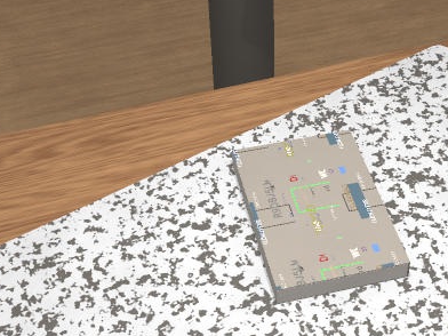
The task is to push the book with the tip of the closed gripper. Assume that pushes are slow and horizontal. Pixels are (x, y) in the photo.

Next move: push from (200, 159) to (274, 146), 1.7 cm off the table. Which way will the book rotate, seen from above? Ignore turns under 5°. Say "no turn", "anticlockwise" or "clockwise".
clockwise
